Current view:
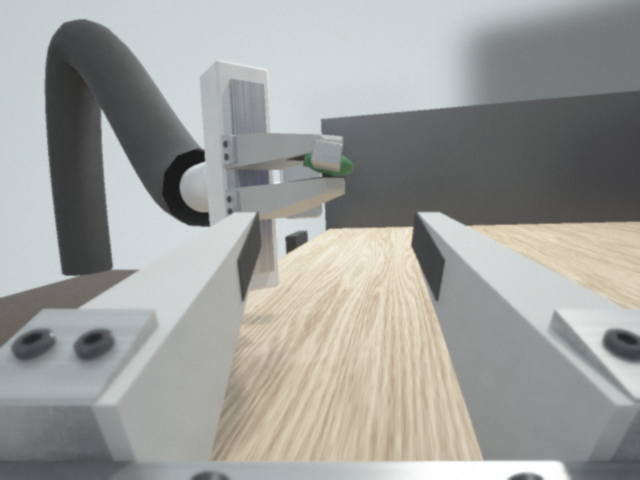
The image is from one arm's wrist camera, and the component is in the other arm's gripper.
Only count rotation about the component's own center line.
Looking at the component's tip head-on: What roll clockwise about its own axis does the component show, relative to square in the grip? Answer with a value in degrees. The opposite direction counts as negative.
+13
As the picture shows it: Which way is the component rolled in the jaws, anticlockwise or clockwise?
clockwise
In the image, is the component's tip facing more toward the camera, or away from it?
toward
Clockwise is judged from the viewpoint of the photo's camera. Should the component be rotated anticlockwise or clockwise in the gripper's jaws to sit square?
anticlockwise
